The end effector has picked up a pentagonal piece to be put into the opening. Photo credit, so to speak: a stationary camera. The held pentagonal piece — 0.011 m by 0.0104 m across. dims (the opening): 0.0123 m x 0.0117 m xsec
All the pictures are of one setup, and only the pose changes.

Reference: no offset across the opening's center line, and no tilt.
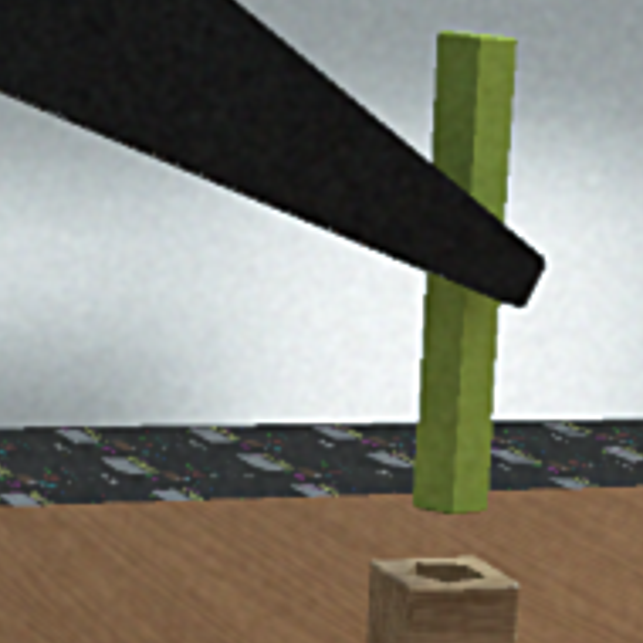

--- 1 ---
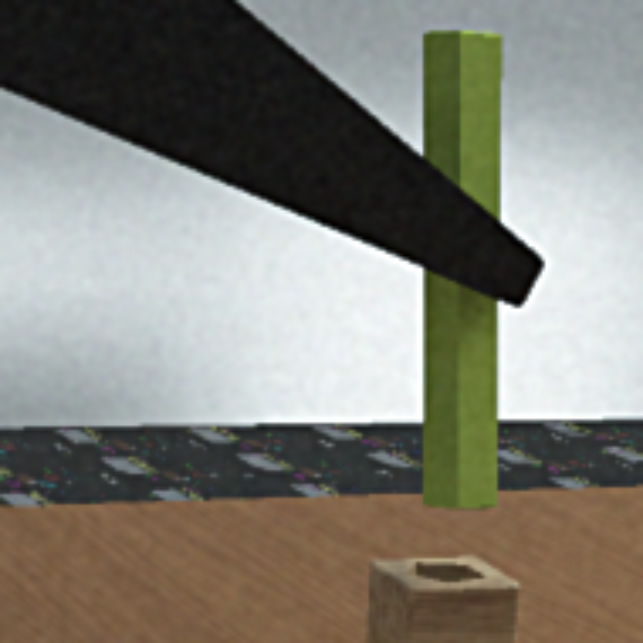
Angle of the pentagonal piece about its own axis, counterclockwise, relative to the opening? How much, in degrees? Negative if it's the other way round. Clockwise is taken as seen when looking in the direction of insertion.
-10

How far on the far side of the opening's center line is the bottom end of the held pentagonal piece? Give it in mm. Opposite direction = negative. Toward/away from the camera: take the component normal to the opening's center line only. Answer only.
0.6
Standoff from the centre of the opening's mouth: 10.0 mm

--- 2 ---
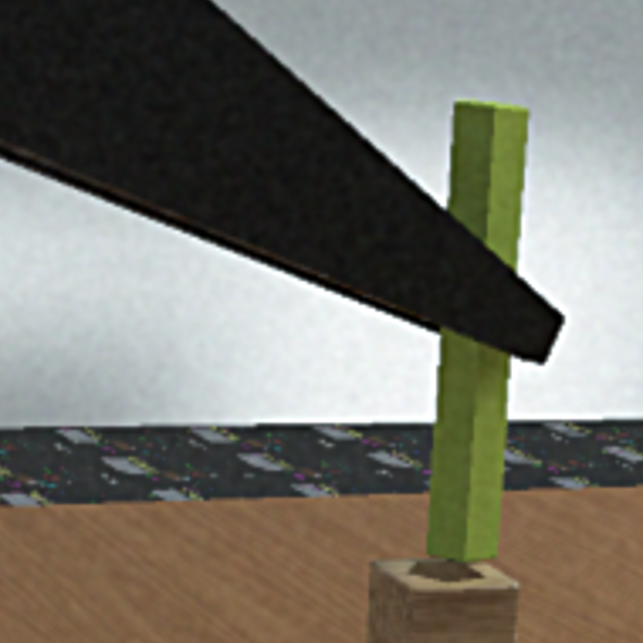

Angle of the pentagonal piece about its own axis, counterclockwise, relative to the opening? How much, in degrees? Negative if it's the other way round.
1

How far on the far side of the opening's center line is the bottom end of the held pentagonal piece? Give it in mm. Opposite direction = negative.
10.0
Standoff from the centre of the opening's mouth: 0.5 mm

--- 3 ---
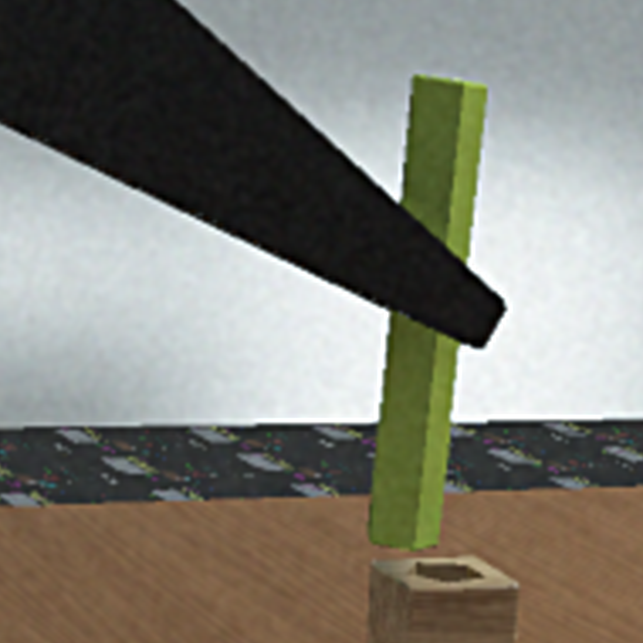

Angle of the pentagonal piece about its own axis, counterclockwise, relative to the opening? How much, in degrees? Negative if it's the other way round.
18

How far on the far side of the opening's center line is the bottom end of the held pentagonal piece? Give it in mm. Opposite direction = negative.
1.3
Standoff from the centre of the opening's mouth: 3.7 mm

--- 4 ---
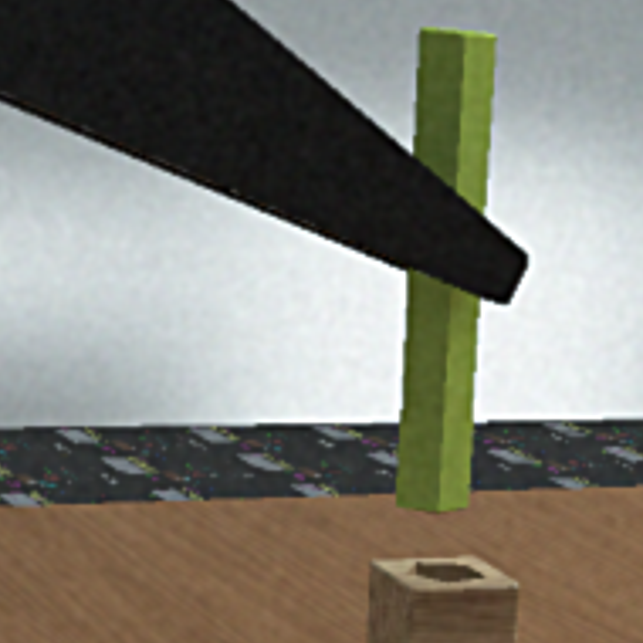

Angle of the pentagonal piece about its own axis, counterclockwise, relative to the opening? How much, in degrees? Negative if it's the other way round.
9

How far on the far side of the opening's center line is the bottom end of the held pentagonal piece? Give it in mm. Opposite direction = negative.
-1.2
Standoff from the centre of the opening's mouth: 10.1 mm

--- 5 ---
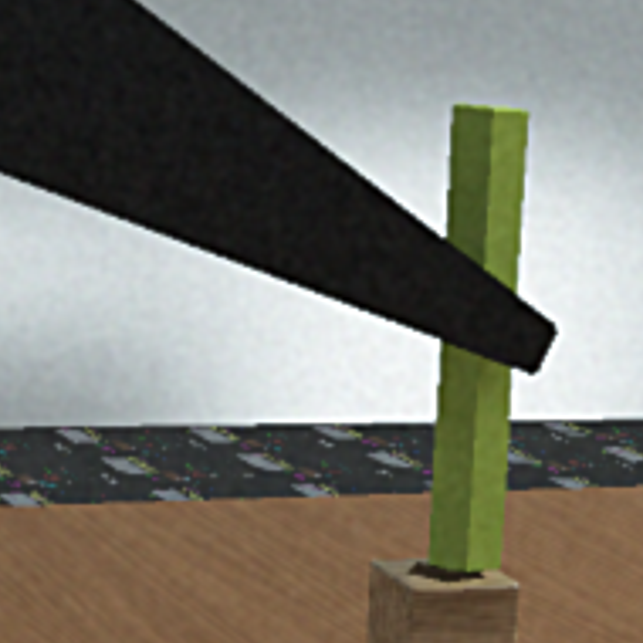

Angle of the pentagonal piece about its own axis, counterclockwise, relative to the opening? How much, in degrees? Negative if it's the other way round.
0

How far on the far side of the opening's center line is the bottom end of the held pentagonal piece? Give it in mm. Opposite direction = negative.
3.8
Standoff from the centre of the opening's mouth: 0.3 mm

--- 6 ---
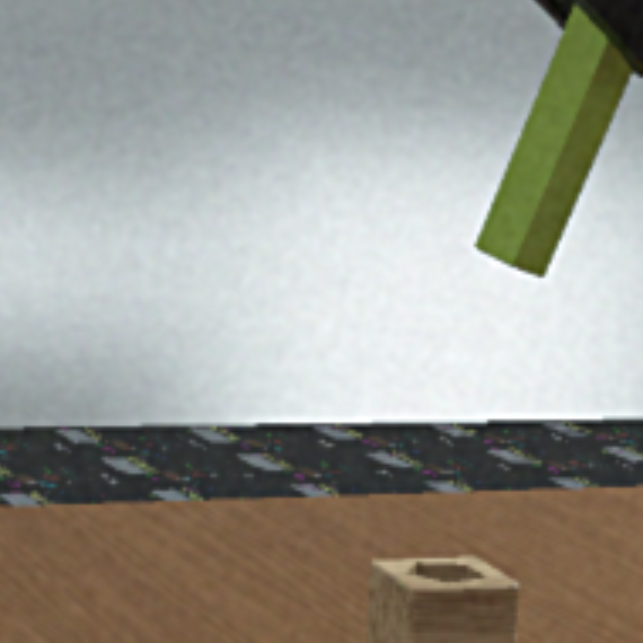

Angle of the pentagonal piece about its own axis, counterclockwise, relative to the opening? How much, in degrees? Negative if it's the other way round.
0

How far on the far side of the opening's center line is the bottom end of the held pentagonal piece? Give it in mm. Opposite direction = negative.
-2.0
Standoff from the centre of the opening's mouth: 46.0 mm

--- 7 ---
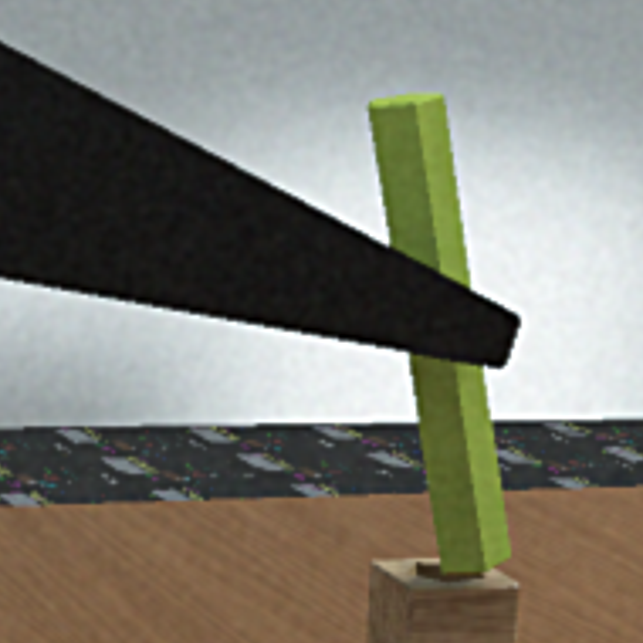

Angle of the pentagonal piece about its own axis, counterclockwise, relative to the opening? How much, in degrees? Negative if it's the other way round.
14

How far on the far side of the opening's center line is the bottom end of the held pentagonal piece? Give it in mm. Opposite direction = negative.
-4.3
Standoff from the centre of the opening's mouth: 2.6 mm
